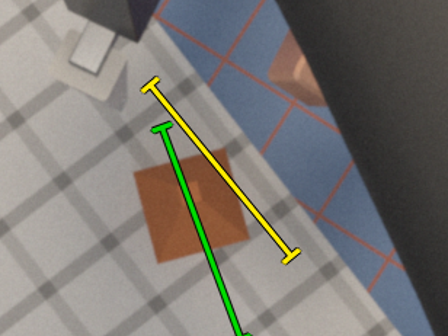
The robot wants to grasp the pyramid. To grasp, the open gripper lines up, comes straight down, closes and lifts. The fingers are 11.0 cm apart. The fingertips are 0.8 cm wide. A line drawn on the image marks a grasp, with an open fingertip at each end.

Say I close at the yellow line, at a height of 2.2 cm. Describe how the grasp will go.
It slips out as the fingers close.
